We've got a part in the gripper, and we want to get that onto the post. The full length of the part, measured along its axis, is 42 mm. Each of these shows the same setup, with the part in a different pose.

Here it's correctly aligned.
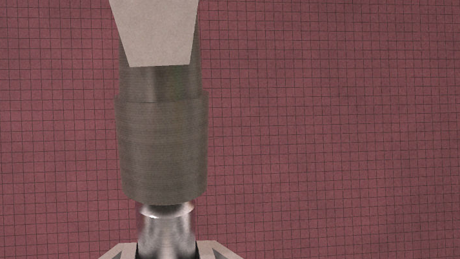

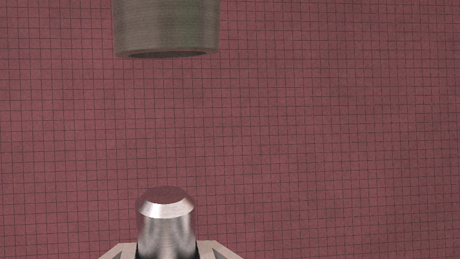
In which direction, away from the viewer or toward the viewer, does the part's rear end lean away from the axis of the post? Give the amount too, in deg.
Away, 7°

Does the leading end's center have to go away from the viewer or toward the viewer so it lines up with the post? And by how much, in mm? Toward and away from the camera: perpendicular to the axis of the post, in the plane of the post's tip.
Away, 2.2 mm

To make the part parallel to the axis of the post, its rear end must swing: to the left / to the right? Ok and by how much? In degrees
Left, 1°
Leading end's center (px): (166, 54)
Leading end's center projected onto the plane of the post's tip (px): (171, 199)
